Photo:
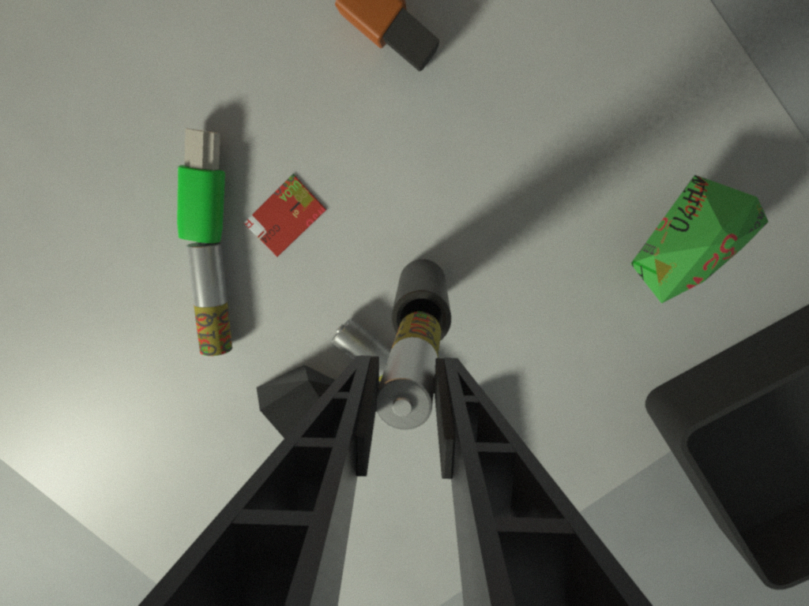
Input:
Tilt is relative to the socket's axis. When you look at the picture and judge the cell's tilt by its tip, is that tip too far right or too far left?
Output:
The tip is too far right.

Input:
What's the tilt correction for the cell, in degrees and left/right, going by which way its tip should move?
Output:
4° left

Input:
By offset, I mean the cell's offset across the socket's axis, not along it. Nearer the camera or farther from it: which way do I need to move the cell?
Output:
Nearer the camera.

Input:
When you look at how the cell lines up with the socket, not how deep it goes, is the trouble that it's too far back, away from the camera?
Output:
Yes
